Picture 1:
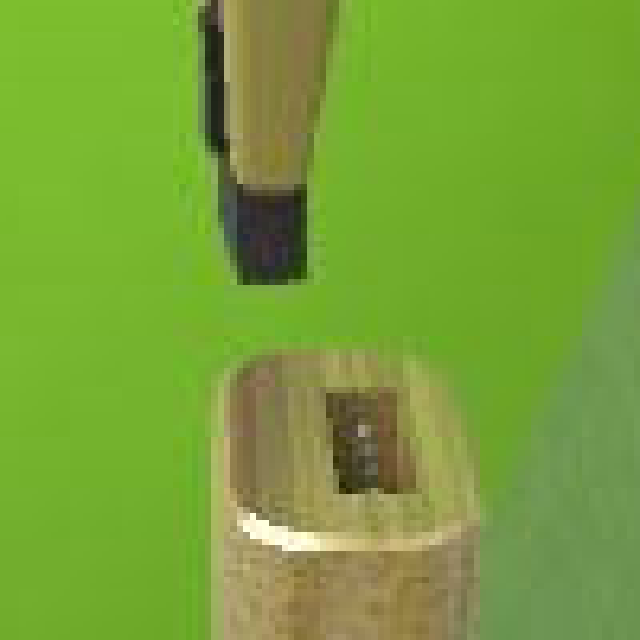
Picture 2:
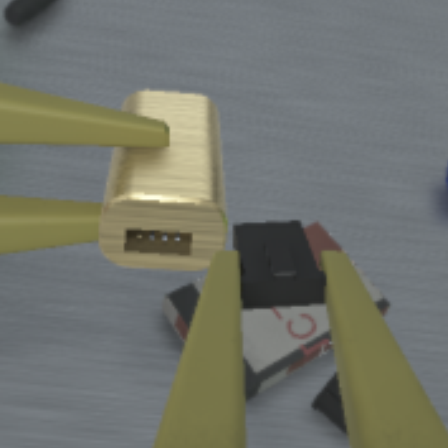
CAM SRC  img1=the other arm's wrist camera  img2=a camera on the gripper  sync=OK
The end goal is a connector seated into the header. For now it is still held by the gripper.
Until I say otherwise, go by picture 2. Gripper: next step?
Swing the connector's back end 4.0° left, pivoting on its leading end. Turn it 5.5° clockwise, as seen from its back end. Shift the connector 21 mm left and 4 mm to the far side. Then guide it straight in.
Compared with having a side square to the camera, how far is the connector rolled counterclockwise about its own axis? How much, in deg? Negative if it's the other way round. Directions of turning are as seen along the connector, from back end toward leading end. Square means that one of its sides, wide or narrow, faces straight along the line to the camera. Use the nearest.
-15.8
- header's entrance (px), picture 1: (369, 440)
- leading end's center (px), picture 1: (261, 252)
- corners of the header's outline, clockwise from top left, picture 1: (323, 391), (399, 391), (420, 495), (338, 495)
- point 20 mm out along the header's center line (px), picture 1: (381, 171)
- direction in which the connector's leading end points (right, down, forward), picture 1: [0.03, 0.94, 0.33]
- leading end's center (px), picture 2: (266, 232)
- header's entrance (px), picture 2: (158, 242)
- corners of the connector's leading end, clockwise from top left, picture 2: (233, 222), (299, 219), (298, 242), (232, 245)
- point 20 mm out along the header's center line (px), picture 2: (154, 308)
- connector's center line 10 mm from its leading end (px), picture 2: (275, 262)
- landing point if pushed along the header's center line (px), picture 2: (264, 220)
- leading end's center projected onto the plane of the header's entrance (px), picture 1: (260, 299)
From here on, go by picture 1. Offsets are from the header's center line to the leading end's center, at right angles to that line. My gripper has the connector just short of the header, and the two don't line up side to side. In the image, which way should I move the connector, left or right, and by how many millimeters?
Right, 8 mm
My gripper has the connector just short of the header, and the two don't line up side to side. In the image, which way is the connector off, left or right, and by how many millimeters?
Left, 8 mm
